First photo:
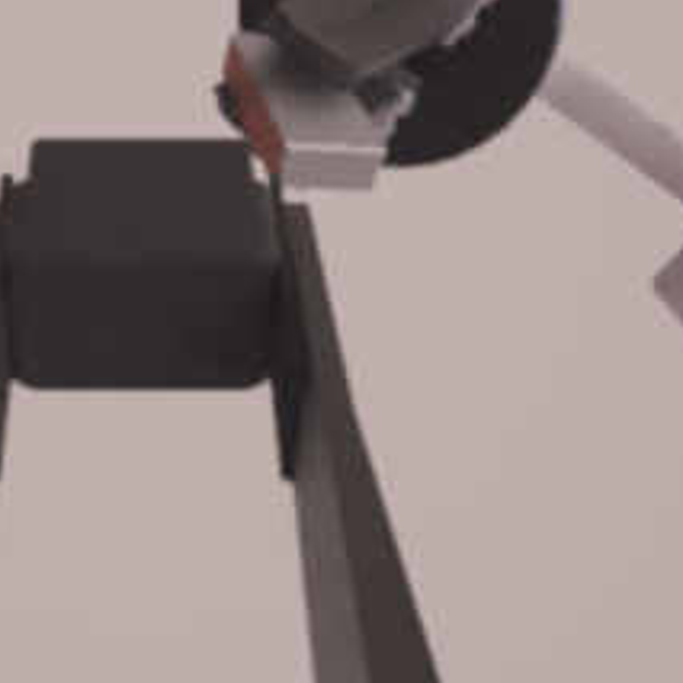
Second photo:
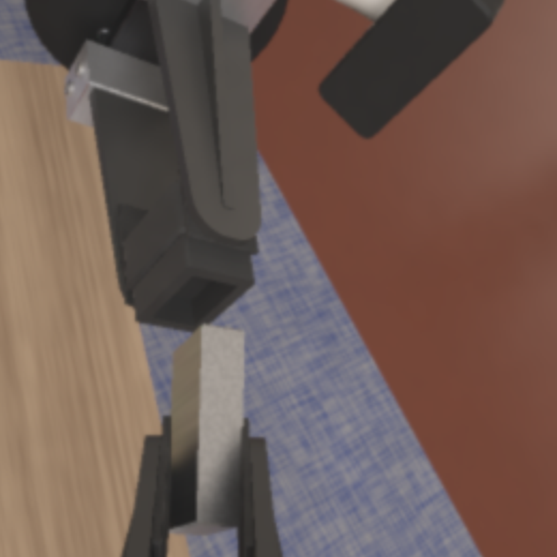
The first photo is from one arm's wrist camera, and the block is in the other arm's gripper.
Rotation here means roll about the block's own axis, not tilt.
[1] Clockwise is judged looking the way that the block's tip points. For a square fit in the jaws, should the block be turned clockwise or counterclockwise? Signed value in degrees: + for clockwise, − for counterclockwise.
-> -20

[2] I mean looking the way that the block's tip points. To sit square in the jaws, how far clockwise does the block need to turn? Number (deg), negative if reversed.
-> -20

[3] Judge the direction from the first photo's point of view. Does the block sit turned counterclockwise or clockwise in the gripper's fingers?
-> counterclockwise
